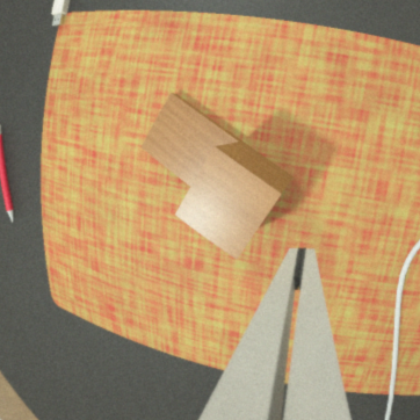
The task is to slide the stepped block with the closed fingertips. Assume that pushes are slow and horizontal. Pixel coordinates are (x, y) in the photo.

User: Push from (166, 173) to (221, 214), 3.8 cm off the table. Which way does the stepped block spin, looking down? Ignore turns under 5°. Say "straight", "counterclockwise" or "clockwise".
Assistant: counterclockwise
